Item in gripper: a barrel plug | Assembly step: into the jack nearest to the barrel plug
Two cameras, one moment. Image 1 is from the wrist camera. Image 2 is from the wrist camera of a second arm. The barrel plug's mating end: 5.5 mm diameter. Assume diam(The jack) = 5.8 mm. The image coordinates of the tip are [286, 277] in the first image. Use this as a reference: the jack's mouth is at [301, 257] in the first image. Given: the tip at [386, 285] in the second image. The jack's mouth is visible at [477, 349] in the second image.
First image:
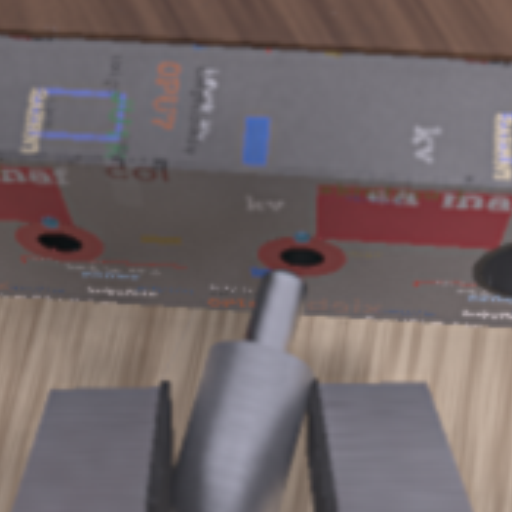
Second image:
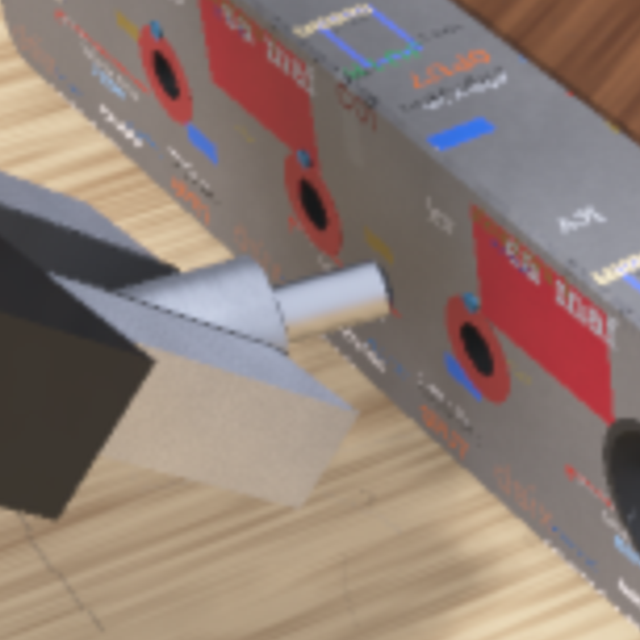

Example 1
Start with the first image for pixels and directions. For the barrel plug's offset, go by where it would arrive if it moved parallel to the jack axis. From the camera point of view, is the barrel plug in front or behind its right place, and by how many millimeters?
In front, 10.5 mm
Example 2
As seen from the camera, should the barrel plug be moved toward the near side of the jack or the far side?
far
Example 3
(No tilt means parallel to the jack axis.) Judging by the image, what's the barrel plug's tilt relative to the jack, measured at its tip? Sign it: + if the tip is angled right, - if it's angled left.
10°
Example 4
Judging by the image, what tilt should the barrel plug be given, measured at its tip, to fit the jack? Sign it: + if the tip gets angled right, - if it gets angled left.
-10°
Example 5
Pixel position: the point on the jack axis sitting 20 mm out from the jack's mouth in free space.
[290, 408]
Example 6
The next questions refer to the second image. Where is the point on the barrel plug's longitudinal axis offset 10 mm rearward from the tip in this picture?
[278, 316]
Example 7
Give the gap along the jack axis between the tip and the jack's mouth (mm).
7.8 mm
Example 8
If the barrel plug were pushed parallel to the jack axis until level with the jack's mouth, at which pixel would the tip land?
[460, 254]
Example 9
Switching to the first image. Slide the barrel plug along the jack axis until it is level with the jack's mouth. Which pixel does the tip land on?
[291, 216]
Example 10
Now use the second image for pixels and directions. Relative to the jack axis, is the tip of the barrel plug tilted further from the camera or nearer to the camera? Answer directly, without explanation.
nearer
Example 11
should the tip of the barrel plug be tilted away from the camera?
yes
